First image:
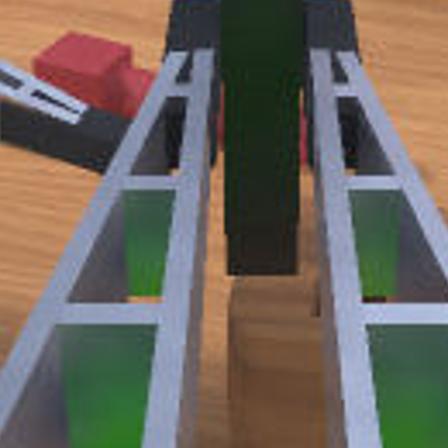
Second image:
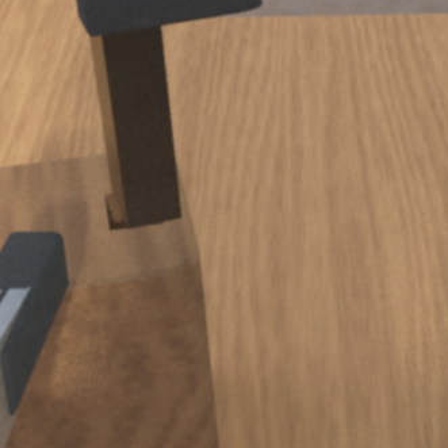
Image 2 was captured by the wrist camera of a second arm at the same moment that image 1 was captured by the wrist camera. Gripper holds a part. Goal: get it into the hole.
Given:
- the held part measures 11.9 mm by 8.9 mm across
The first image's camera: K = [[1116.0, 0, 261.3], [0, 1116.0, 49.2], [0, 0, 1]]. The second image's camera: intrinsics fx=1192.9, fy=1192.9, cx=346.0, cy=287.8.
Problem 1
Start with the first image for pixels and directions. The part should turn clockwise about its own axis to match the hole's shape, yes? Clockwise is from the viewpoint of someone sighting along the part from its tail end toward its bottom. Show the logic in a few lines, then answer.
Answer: Across its bottom, its midline runs from (226, 257) to (297, 257)
Matched to the hole, that would run from (226, 254) to (296, 260)
So it's rolled about 8° counterclockwise
Answer: yes
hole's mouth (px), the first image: (349, 300)
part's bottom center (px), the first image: (261, 257)
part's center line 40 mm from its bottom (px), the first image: (261, 51)
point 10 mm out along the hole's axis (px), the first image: (351, 255)
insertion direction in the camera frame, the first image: [0.00, 0.87, 0.49]
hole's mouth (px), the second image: (133, 208)
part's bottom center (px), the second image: (146, 205)
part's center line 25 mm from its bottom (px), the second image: (128, 65)
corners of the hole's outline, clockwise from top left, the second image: (104, 194), (155, 187), (163, 223), (109, 230)
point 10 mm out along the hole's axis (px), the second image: (126, 159)
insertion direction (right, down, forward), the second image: [0.01, 0.81, 0.59]
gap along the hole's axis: 9.5 mm
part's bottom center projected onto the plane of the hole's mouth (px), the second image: (152, 253)
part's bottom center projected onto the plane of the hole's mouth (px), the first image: (261, 300)
